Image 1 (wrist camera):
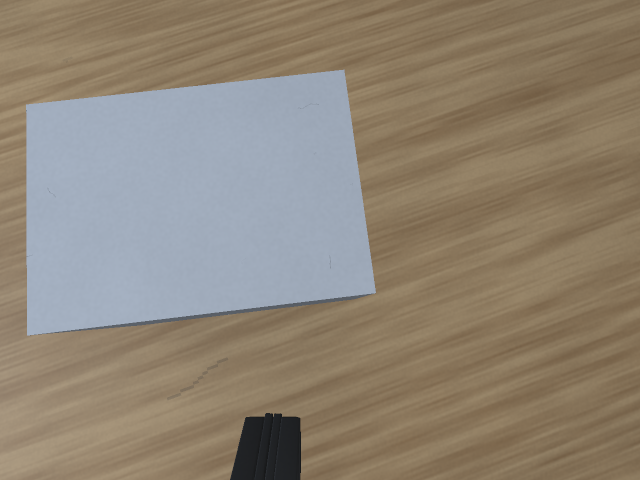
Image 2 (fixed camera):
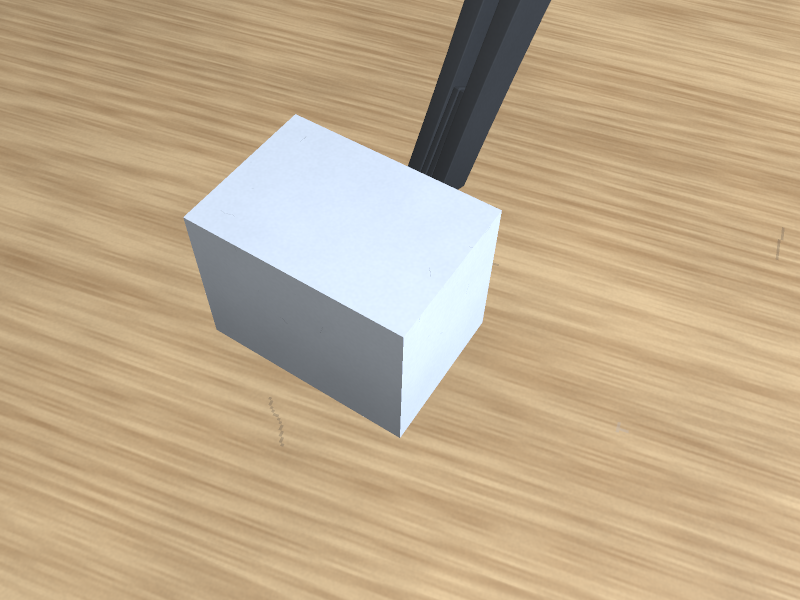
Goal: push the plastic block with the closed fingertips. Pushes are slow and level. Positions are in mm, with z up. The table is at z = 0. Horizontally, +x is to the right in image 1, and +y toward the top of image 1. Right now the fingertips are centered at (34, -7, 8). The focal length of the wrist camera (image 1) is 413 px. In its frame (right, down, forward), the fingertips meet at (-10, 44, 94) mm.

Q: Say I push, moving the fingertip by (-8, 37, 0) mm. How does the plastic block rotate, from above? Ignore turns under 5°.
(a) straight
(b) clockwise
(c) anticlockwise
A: a

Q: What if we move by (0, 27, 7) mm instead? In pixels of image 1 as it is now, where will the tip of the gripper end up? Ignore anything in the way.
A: (273, 313)
